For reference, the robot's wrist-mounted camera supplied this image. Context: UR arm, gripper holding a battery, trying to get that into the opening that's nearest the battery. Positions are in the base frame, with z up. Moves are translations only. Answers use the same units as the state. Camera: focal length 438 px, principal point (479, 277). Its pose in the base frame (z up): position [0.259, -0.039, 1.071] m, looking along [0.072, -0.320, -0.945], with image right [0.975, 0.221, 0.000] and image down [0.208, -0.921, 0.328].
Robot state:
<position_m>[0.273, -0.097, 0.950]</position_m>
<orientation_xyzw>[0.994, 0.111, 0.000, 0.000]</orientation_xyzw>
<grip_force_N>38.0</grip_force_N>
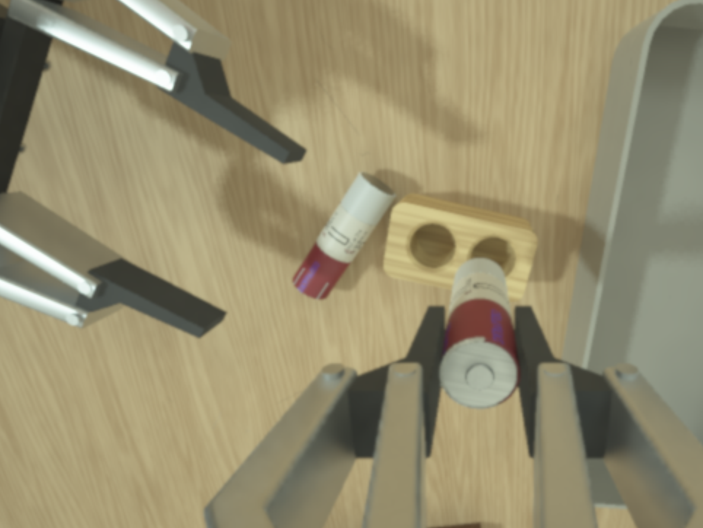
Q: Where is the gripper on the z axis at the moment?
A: 0.950
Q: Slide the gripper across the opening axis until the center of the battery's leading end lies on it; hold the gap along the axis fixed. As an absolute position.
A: [0.280, -0.098, 0.950]
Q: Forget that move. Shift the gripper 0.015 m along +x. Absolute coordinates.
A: [0.288, -0.097, 0.950]
